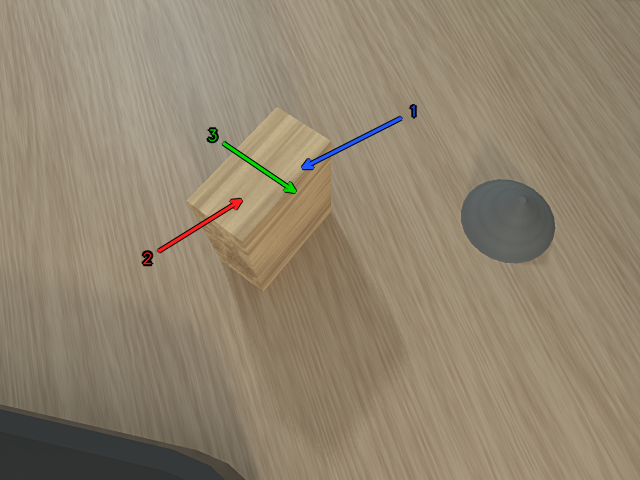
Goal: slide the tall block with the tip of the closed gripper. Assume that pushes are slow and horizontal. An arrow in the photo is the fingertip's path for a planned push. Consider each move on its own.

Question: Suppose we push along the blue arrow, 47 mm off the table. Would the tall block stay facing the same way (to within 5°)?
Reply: Yes

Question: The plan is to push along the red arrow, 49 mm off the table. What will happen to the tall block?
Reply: It slides along with almost no turn.

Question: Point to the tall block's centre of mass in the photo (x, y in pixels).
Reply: [269, 206]
